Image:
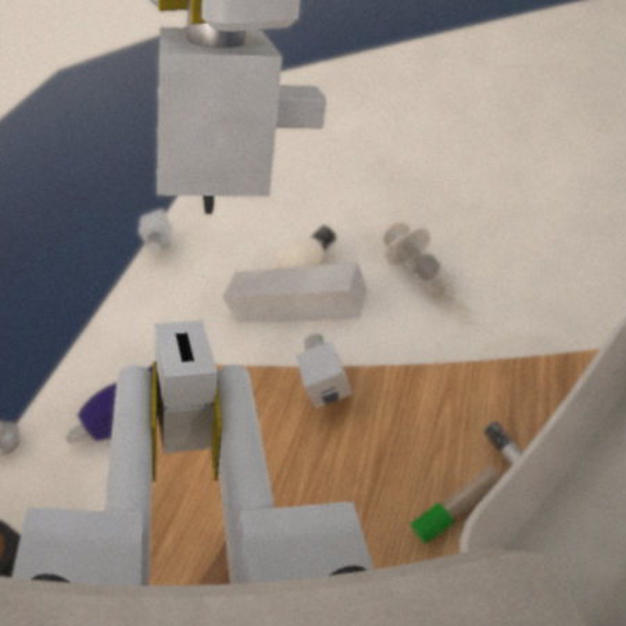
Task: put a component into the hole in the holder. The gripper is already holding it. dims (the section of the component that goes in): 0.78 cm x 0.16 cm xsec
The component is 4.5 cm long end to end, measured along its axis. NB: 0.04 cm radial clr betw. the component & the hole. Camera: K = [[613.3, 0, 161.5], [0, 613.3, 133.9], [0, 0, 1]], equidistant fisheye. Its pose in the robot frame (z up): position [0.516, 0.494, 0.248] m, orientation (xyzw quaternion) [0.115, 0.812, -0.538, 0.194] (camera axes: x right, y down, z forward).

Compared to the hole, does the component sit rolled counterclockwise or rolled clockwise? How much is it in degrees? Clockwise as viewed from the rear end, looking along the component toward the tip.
7.0° clockwise
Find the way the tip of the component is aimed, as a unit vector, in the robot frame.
[0.46, 0.03, -0.89]
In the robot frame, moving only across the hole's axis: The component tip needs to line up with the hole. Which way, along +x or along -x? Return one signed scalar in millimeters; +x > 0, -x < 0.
2.9
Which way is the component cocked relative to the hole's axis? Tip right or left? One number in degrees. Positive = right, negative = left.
-0.5
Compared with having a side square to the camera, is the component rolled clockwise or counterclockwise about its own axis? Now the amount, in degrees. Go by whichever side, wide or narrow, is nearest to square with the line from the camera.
5.4° counterclockwise
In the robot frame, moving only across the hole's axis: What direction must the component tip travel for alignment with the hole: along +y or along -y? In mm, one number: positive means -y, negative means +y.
-7.0
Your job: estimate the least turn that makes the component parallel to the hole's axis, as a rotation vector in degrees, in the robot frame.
[0, 0, 0]
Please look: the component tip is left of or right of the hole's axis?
Right
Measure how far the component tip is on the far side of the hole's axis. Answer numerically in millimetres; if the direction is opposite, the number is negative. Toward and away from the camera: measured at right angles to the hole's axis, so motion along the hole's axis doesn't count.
7.2
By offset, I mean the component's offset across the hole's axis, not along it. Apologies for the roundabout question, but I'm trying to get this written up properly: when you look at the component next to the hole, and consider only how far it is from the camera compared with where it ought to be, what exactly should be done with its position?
Move it closer to the camera
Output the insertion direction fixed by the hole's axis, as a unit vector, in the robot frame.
[0.45, 0.04, -0.89]
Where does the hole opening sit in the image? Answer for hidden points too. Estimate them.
x=184, y=347
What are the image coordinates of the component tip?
x=207, y=206
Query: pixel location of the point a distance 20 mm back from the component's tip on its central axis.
x=212, y=100
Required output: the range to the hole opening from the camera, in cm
12.0 cm
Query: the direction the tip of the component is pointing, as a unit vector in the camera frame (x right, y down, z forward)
[-0.02, 0.93, 0.37]
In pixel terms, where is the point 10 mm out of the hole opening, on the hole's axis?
x=186, y=306
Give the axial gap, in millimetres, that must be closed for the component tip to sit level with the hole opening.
27.1 mm
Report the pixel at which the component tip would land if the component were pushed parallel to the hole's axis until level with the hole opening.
x=200, y=324
